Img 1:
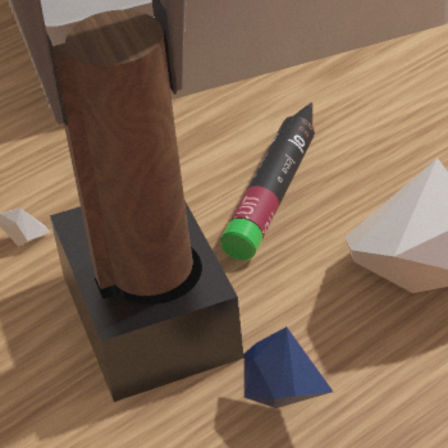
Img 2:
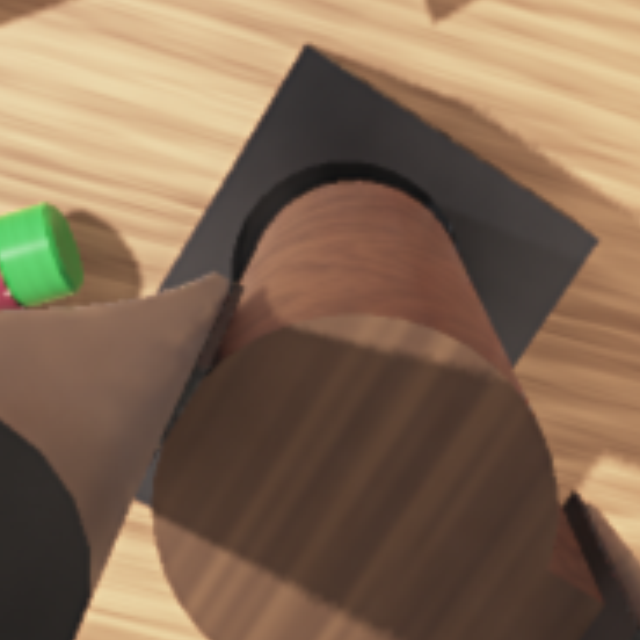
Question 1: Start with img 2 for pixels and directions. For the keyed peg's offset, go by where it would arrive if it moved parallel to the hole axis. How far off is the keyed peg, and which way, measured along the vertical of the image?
0.9 mm toward the bottom
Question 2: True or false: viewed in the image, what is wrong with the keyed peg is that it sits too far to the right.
True
